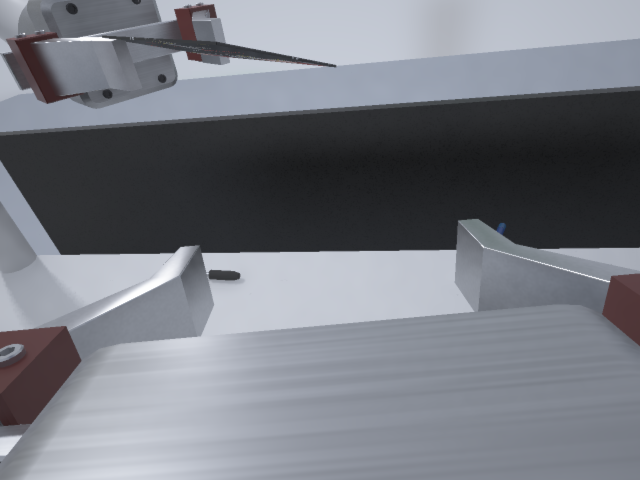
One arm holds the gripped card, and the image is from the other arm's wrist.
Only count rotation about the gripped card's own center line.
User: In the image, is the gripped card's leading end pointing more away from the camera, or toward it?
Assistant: toward

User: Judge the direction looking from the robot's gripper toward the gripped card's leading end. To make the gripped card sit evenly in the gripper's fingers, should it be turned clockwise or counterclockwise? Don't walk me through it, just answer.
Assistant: clockwise
